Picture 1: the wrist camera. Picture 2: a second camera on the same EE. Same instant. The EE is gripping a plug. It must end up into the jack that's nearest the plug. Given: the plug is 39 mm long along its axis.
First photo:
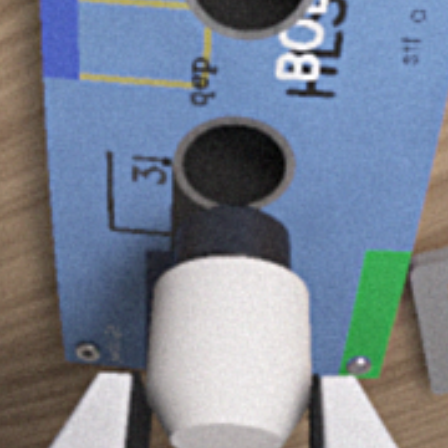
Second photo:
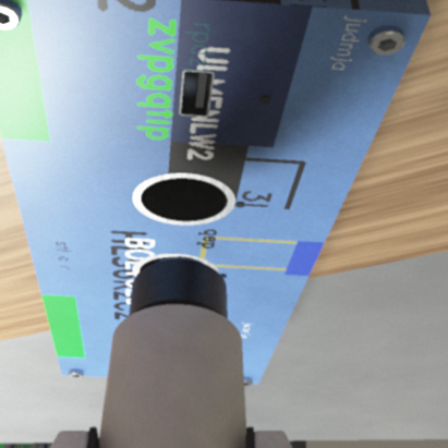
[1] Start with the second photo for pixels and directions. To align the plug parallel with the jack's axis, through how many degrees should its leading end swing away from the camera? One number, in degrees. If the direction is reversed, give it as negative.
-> -13.2
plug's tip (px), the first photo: (233, 226)
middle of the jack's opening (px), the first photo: (234, 166)
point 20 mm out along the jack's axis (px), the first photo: (232, 238)
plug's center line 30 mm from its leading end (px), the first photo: (228, 389)
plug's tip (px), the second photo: (179, 277)
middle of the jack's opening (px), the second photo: (184, 200)
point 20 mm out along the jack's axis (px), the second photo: (179, 292)
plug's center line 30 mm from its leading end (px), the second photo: (173, 438)
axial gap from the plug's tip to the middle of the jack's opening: 17.0 mm
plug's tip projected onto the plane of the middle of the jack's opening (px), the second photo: (183, 200)
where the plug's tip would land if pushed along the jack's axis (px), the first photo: (235, 166)
